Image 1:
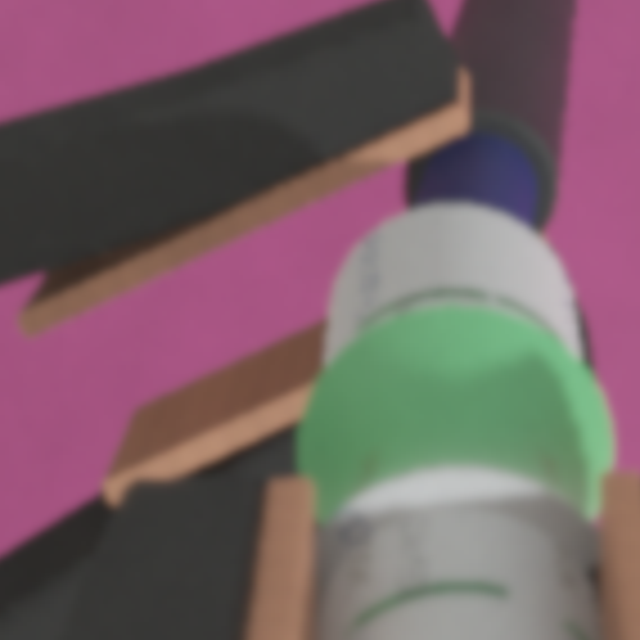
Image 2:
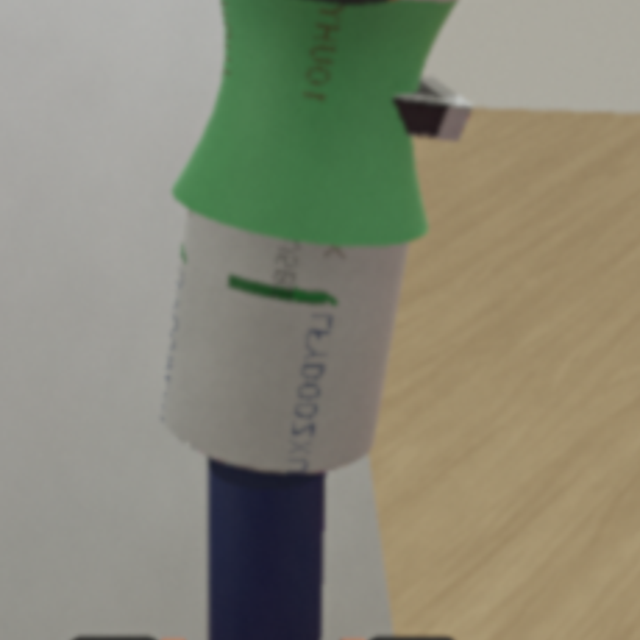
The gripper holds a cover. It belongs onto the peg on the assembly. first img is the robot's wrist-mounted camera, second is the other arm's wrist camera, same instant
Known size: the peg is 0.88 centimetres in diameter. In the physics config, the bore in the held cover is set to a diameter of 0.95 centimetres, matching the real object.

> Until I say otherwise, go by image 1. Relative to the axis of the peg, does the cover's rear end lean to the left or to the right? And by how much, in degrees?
Right, 6°
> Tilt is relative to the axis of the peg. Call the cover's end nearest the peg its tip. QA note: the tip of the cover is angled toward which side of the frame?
Left
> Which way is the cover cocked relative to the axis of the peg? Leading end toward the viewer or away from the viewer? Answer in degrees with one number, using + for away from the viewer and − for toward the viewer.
-5
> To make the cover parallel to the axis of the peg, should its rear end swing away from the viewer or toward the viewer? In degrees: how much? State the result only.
Toward, 5°
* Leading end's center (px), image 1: (451, 316)
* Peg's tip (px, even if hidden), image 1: (455, 300)
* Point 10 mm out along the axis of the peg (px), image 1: (442, 359)
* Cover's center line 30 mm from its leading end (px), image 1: (458, 590)
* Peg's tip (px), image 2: (266, 460)
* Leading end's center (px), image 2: (266, 424)
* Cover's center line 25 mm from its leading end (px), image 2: (318, 87)
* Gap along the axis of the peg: 3 mm
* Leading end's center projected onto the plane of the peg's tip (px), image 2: (266, 460)
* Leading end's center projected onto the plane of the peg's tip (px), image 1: (455, 300)
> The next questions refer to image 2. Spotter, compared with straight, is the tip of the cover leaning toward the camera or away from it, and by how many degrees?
Toward the camera, 2°
